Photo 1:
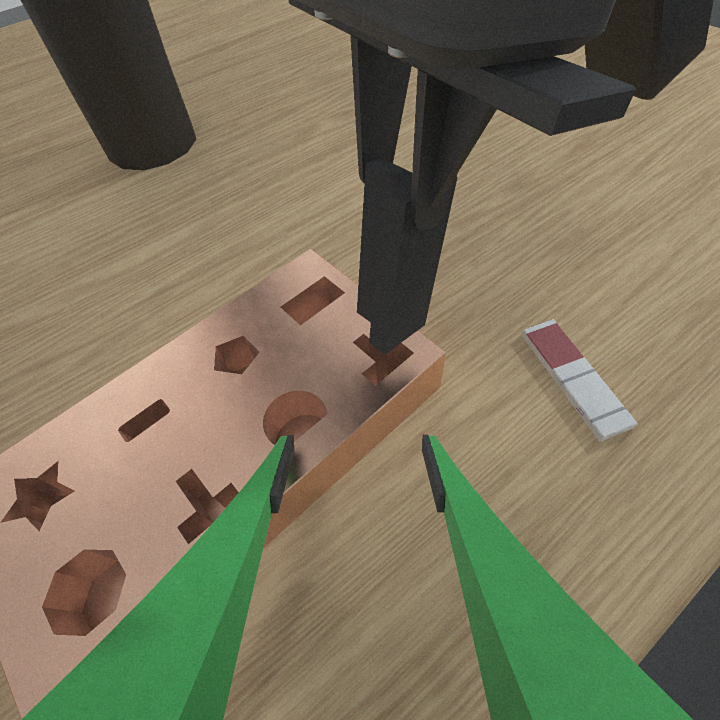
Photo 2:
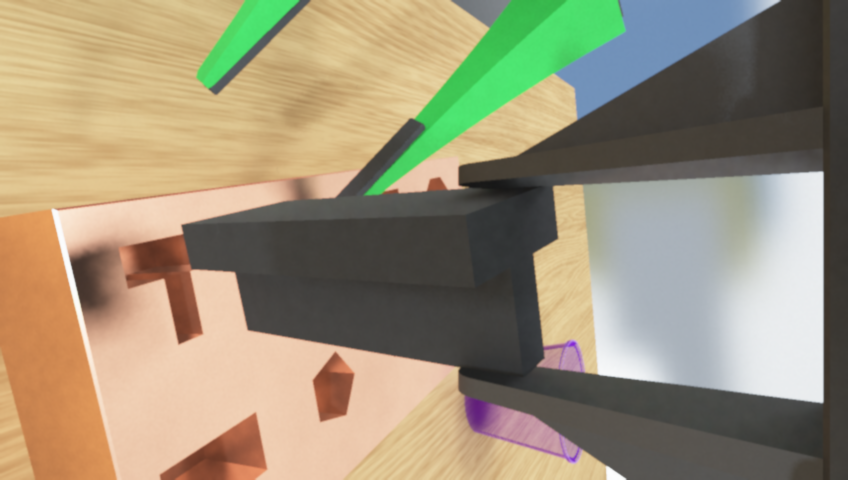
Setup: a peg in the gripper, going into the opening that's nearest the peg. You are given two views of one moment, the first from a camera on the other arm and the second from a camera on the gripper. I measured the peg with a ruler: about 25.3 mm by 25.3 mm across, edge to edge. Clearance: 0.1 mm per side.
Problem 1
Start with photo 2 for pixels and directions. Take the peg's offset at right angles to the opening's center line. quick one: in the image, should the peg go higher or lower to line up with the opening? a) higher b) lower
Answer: b
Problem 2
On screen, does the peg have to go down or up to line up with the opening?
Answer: Down
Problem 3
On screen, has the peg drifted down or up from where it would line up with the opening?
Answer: Up
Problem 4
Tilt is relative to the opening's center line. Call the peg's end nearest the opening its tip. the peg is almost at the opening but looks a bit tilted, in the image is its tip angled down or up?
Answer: its tip is angled up.
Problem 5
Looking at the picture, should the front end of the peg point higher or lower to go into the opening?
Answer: lower
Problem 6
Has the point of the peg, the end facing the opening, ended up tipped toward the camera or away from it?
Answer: Away from it
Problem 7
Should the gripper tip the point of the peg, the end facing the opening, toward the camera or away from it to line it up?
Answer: Toward the camera
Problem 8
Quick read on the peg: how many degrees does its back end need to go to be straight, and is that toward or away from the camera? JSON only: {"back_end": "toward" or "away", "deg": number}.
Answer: {"back_end": "away", "deg": 10}
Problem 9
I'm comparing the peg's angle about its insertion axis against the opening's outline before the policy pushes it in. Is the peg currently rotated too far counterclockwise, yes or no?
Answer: Yes.
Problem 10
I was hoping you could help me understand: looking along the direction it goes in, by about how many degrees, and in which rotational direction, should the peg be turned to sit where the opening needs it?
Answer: 2° clockwise
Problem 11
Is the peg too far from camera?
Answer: No
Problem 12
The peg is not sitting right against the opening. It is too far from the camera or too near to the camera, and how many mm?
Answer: Too near to the camera, by 2.4 mm.
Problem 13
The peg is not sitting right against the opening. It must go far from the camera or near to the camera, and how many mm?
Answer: Far from the camera, by 2.4 mm.
